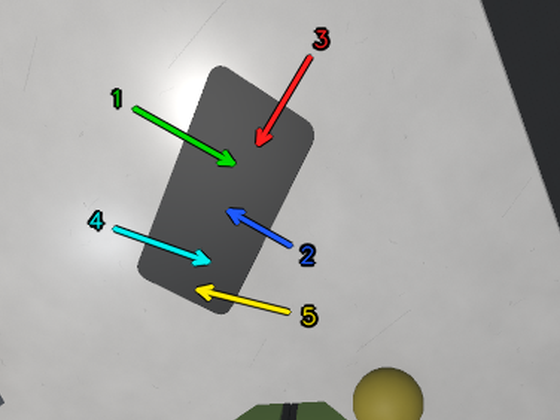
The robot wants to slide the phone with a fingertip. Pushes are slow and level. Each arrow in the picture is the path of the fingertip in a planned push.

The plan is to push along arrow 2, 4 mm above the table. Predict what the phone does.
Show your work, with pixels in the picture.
The push goes from (290, 245) to (229, 211).
In the picture, it goes mostly left.
The center of mass is at (222, 205).
The push's line passes through the center of mass.
Pushing left, through the center of mass, slides it with almost no turn.
Answer: It slides along with almost no turn.
